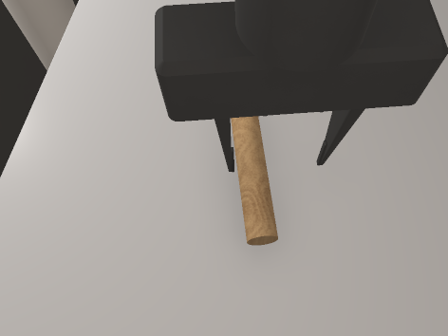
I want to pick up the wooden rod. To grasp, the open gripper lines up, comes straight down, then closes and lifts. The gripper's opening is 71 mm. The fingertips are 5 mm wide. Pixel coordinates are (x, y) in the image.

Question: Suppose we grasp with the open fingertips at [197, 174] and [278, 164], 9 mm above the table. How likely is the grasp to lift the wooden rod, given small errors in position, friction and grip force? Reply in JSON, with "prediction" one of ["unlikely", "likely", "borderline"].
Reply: {"prediction": "likely"}
